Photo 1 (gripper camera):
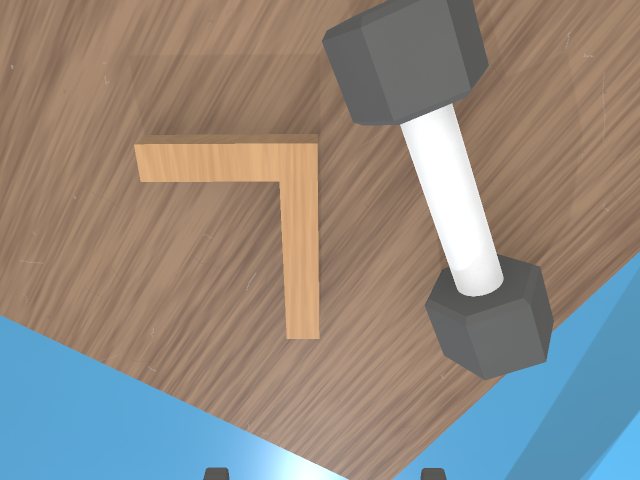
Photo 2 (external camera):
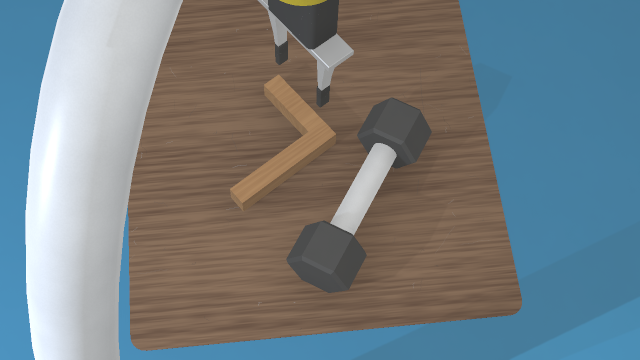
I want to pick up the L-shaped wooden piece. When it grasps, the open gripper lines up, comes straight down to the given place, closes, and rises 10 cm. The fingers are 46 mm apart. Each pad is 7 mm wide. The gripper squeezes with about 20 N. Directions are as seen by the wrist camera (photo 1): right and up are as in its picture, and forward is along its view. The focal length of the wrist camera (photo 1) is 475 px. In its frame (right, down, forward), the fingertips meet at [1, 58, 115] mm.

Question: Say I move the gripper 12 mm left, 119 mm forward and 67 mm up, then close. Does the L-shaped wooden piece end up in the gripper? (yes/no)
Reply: no

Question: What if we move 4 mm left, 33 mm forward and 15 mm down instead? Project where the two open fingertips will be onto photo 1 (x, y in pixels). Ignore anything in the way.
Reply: [236, 476] and [384, 477]

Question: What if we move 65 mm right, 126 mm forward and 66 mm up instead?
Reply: [404, 224] and [495, 224]
